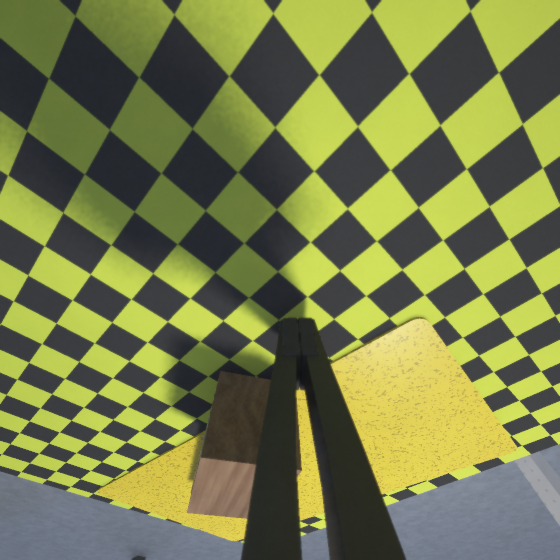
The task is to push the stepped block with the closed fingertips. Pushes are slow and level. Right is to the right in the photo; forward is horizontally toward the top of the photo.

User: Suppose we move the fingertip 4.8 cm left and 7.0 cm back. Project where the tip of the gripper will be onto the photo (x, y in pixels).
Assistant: (226, 409)

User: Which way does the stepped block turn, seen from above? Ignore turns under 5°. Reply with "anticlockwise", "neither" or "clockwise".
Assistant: anticlockwise
